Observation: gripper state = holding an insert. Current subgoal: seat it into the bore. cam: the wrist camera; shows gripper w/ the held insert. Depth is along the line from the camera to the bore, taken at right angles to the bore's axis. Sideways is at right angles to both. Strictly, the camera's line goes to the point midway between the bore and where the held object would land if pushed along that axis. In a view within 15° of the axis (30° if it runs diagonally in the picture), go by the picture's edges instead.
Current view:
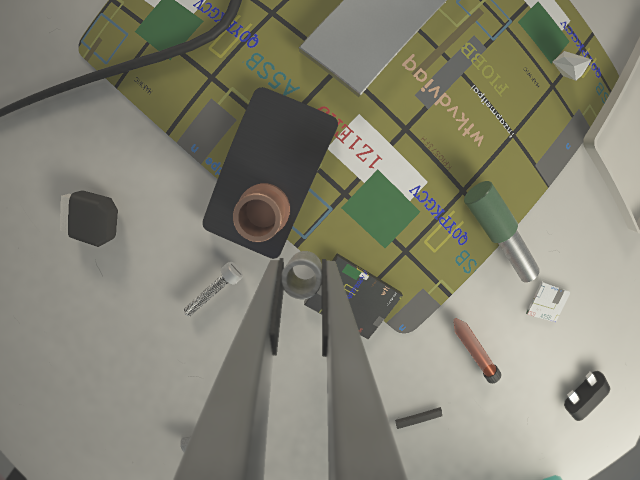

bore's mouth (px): (256, 218)
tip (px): (305, 267)
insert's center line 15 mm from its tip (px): (303, 273)
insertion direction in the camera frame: [-0.01, -0.27, 0.96]
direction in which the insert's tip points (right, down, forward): [0.00, -0.07, 1.00]
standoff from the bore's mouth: 10.4 mm
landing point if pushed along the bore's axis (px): (305, 259)
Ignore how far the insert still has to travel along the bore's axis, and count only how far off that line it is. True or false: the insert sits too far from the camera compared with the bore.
True
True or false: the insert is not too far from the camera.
False
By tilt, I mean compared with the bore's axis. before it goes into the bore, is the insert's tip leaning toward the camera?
no
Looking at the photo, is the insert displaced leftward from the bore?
No
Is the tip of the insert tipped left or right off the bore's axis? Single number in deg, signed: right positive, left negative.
5.1
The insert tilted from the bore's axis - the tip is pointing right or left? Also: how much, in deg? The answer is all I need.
5.1° right
